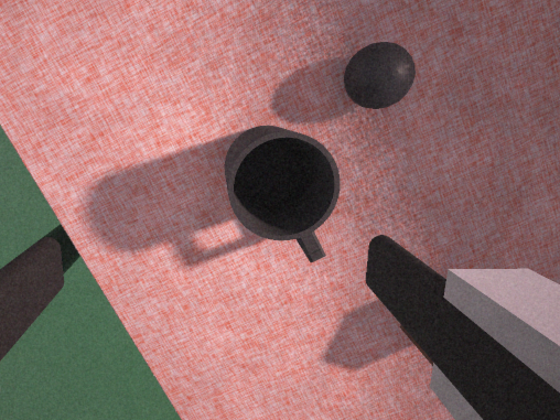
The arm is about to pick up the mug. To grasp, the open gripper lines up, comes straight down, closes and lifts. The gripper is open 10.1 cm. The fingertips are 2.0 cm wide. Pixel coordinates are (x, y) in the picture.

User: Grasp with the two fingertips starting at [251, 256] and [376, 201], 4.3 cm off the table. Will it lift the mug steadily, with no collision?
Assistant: Yes.
